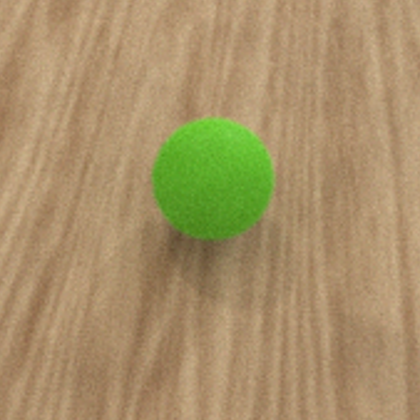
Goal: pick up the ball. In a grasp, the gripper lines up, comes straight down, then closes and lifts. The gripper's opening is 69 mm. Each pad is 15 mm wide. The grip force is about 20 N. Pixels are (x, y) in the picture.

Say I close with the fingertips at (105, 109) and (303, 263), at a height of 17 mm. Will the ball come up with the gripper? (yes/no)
yes
